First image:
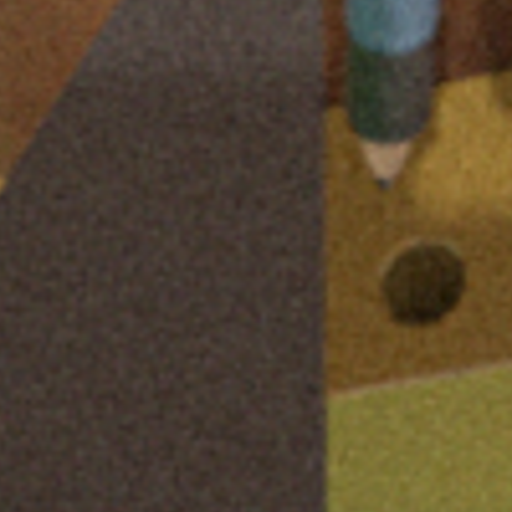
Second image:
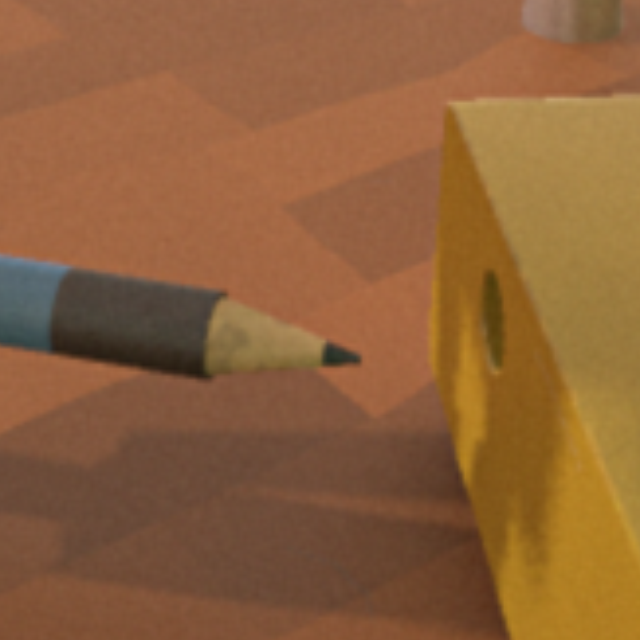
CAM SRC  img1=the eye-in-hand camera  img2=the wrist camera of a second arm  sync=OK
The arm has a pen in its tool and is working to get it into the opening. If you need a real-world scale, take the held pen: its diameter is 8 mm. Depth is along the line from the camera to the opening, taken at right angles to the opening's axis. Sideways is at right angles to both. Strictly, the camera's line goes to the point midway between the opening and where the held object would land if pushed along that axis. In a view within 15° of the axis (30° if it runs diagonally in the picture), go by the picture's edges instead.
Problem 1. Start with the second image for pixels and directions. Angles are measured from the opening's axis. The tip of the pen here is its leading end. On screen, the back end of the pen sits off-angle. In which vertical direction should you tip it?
Down

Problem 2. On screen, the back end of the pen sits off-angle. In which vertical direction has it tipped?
Up

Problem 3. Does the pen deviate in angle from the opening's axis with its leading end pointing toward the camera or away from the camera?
toward

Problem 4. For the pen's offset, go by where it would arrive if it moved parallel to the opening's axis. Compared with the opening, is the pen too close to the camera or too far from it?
Too far

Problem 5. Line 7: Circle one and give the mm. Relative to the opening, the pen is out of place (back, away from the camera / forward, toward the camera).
Back, away from the camera, 2.1 mm

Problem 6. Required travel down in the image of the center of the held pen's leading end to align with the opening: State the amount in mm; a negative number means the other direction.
-2.7

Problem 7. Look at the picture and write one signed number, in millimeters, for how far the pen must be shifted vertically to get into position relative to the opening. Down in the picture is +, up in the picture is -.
-2.7 mm
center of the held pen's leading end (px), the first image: (384, 186)
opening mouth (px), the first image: (421, 281)
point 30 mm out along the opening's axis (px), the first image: (318, 106)
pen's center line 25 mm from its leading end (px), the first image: (390, 26)
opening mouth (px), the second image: (492, 321)
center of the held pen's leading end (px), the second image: (360, 359)
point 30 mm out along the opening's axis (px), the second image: (141, 338)
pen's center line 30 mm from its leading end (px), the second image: (30, 305)
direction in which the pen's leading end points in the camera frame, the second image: [0.98, 0.14, -0.13]
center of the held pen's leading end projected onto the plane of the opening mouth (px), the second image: (489, 352)
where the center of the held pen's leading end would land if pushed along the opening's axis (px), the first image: (420, 249)
